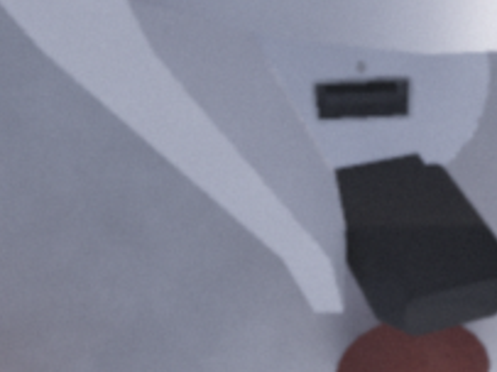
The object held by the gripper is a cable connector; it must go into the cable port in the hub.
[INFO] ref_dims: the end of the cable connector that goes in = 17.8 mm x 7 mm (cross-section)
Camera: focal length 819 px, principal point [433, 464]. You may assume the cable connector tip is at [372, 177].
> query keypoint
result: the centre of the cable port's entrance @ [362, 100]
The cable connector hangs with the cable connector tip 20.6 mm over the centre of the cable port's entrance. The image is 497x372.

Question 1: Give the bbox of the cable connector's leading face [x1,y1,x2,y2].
[324, 151, 418, 204]
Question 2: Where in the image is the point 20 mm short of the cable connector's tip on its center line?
[411, 237]
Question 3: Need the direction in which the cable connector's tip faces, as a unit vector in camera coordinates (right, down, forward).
[-0.37, -0.72, 0.59]
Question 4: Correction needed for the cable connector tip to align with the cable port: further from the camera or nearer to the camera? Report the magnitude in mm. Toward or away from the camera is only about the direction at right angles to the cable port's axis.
4.2 mm nearer
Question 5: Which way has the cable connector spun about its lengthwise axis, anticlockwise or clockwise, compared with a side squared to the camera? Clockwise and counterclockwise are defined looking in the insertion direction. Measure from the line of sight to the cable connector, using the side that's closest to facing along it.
Clockwise
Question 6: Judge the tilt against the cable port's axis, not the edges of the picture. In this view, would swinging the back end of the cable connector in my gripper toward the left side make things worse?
No
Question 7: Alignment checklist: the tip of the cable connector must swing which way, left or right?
right
